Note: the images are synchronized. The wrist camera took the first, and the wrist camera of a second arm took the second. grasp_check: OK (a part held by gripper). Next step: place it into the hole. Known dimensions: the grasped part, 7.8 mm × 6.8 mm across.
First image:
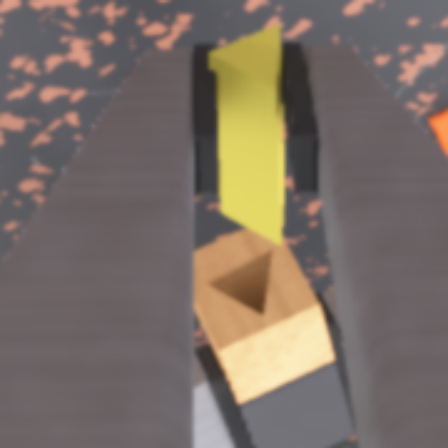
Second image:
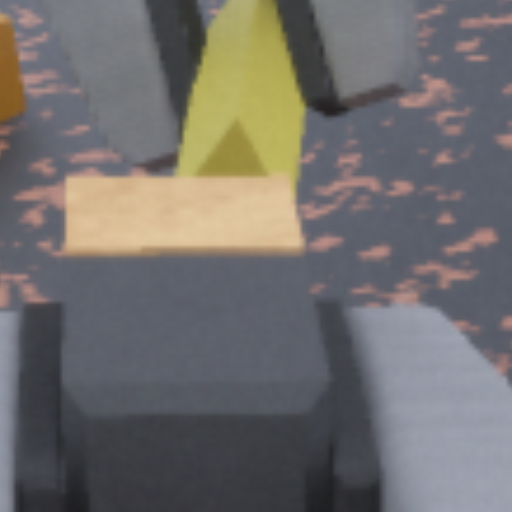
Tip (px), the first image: (262, 214)
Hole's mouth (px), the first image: (246, 281)
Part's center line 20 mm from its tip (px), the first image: (257, 113)
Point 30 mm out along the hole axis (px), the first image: (195, 129)
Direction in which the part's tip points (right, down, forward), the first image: [0.04, 0.59, 0.81]
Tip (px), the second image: (232, 182)
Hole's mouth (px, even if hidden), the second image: (178, 292)
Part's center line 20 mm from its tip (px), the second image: (251, 61)
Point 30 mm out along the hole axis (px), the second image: (165, 144)
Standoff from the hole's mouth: 14 mm
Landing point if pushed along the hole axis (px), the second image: (243, 255)
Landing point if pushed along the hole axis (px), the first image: (282, 282)

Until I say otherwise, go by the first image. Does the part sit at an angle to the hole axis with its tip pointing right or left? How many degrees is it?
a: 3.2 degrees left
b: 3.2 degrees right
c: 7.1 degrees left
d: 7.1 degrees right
c

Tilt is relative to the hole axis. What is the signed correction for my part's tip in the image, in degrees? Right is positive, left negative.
7.1°

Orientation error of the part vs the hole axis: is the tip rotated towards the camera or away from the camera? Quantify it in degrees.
6.0 degrees away

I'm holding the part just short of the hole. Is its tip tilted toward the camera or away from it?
Away from the camera.

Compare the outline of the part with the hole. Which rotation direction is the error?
Counterclockwise

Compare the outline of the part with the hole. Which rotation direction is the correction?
Clockwise
